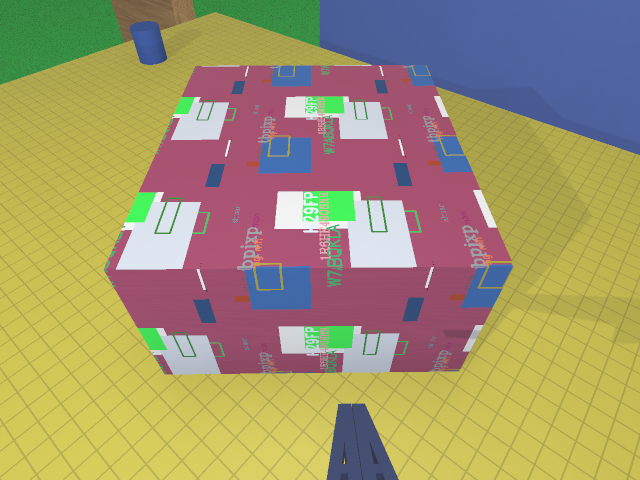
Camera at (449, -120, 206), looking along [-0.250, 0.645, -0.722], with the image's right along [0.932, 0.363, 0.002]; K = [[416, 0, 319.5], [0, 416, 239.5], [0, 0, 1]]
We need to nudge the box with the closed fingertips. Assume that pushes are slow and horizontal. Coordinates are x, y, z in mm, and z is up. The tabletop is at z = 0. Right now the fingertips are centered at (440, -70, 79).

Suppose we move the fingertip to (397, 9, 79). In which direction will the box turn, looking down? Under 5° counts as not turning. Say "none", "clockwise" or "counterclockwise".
none

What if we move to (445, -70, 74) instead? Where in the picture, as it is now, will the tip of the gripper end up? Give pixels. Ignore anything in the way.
(367, 422)

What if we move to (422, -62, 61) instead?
(307, 392)

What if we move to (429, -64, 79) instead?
(323, 381)
